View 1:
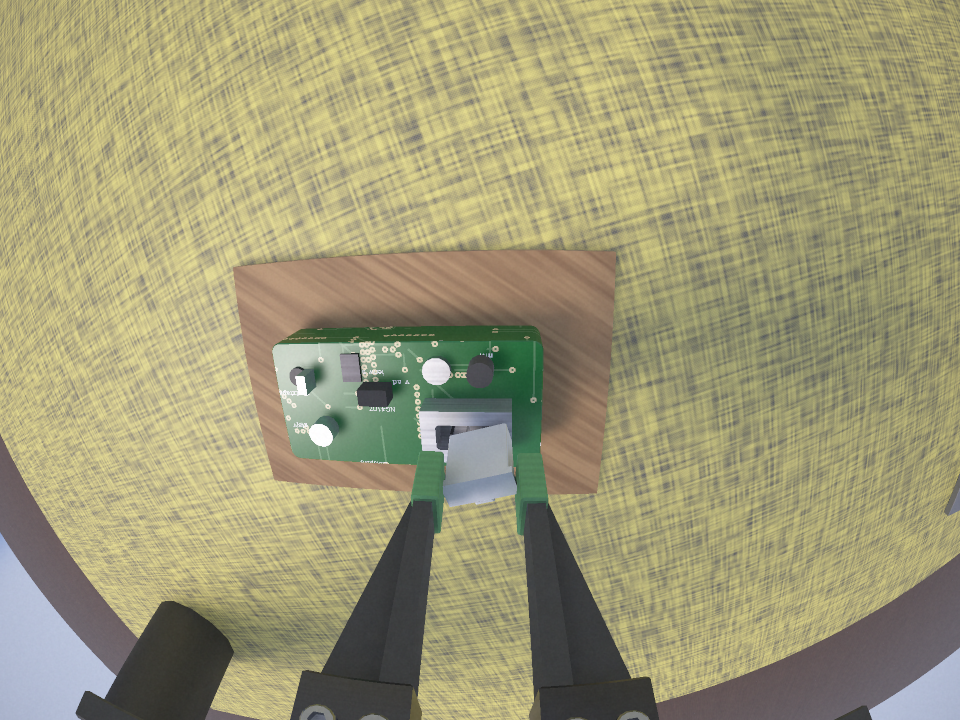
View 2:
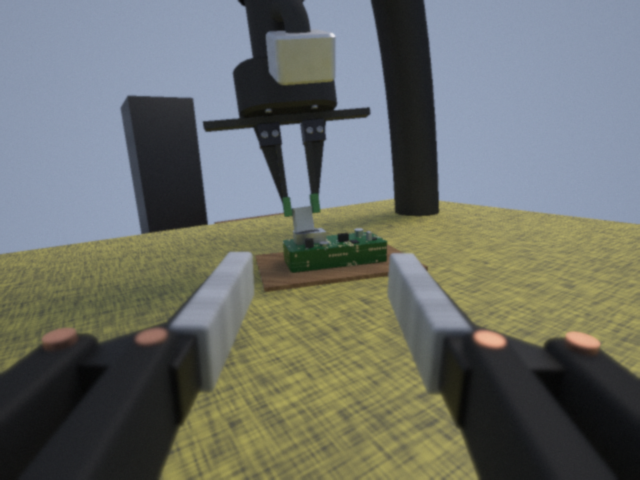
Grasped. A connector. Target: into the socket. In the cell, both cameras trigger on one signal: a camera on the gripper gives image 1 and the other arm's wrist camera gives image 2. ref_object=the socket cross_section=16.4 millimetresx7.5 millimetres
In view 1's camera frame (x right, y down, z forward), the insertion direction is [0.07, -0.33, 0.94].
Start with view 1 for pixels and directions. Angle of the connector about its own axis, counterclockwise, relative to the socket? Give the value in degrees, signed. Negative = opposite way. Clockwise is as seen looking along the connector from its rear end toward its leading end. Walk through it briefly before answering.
Across its leading end, its midline runs from (452, 444) to (509, 431)
Matched to the socket, that would run from (451, 438) to (510, 437)
So it's rolled about 15° counterclockwise
Final answer: 15

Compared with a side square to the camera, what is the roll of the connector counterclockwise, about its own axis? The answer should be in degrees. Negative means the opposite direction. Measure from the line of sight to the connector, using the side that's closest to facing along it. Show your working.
Across its leading end, its midline runs from (452, 444) to (509, 431)
Square to the camera, that would run from (451, 437) to (510, 438)
So it's rolled about 18° counterclockwise
Final answer: 18

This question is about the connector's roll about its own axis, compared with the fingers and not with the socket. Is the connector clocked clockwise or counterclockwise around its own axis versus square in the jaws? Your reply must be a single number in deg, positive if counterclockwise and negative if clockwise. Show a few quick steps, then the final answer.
Across its leading end, its midline runs from (452, 444) to (509, 431)
Square in the fingers, that would run from (451, 437) to (510, 438)
So it's rolled about 18° counterclockwise
Final answer: 18

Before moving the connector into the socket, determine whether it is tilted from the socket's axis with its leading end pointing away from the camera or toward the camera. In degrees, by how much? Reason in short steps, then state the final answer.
If it were straight, the connector would be seen about 29° from end-on
It's seen about 38° from end-on
Its rear end leans 38 - 29 = 9° away from the camera, so its leading end points toward the camera
Final answer: Toward, 9°

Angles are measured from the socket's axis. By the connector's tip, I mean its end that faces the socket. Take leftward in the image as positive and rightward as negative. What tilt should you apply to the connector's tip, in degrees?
-5°

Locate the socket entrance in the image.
(465, 438)

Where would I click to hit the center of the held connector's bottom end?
(480, 438)

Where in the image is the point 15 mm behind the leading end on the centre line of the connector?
(479, 477)

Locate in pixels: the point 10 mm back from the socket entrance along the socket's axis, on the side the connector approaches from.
(462, 457)

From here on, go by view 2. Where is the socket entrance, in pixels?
(309, 231)

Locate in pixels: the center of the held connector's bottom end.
(304, 230)

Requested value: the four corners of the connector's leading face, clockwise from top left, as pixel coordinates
(294, 232), (311, 229), (314, 229), (297, 232)

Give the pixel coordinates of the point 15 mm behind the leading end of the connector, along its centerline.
(302, 212)

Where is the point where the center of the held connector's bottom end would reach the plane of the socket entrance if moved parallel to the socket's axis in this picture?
(304, 231)

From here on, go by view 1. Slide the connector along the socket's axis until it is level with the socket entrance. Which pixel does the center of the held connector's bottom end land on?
(480, 437)

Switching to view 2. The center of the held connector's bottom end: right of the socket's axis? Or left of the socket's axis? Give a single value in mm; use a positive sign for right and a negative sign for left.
-3.8

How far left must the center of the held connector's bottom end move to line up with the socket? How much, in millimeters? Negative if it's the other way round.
-3.8
